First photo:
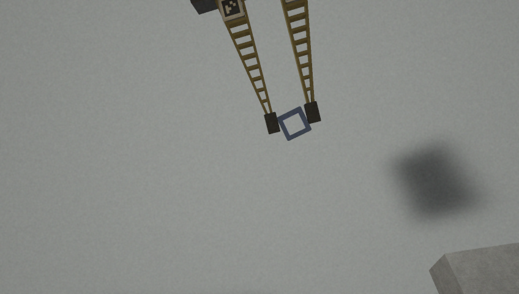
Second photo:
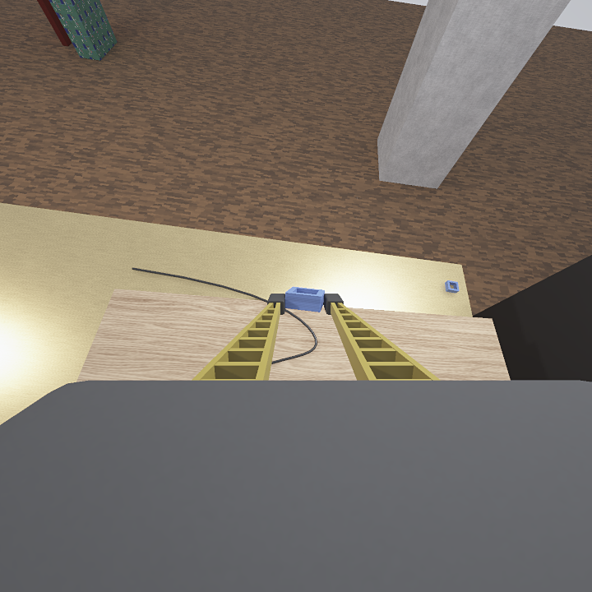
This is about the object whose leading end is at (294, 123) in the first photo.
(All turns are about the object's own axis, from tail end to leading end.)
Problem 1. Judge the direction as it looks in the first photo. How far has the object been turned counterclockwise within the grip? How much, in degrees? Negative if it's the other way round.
11
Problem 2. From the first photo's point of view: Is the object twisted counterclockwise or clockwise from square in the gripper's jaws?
counterclockwise
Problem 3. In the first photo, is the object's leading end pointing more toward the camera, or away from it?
toward
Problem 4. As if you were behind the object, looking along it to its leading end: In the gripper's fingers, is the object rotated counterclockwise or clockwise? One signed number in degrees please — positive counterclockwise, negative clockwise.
-11
